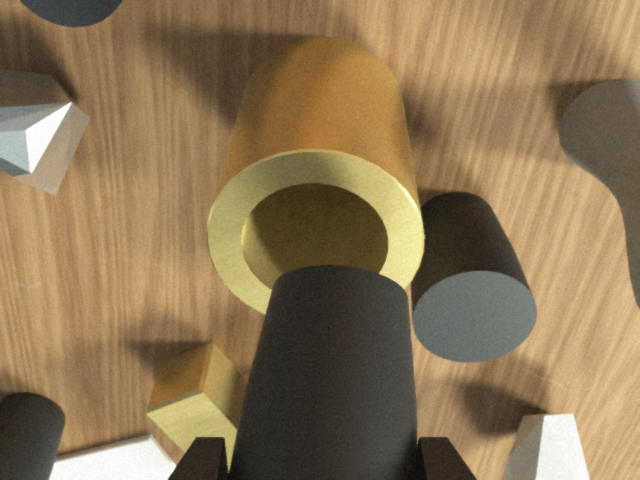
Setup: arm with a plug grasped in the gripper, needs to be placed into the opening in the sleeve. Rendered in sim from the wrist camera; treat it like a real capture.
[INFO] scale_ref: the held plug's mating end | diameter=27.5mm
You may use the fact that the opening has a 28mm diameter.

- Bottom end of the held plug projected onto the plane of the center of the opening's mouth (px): (340, 245)
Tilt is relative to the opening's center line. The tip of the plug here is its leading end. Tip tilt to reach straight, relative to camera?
25° away from the camera.
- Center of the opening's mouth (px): (314, 246)
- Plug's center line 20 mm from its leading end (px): (329, 411)
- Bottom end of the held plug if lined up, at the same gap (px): (311, 296)
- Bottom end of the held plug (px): (340, 296)
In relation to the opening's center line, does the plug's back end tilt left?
Yes
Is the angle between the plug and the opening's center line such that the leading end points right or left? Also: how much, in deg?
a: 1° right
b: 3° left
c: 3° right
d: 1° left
c
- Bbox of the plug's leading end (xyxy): [272, 265, 408, 322]
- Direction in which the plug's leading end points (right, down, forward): [0.10, -0.87, 0.49]
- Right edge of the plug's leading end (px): (407, 302)
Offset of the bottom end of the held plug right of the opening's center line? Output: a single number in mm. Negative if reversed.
5
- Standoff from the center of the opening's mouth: 15 mm
